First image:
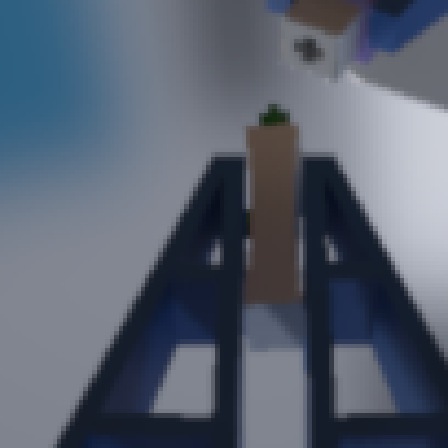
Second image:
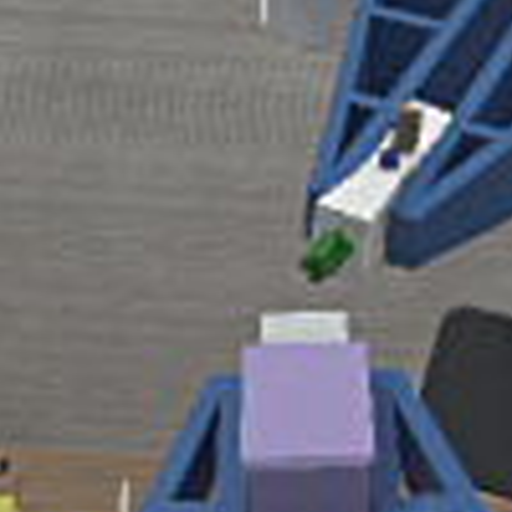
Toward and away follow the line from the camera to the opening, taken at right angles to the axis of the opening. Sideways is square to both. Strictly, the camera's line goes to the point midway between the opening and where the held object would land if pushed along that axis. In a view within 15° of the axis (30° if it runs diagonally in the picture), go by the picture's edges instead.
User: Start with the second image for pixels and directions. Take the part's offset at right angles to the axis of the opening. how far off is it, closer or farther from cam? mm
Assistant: closer, 1.1 mm

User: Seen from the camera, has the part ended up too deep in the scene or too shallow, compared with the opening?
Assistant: Too shallow

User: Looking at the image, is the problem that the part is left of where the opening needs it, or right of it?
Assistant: It's right of it.

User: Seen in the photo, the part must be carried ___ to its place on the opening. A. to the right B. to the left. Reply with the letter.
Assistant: B

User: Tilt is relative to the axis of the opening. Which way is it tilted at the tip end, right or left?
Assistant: left

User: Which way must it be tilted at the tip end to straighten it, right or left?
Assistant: right

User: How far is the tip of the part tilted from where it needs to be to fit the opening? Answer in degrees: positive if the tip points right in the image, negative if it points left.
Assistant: -27°
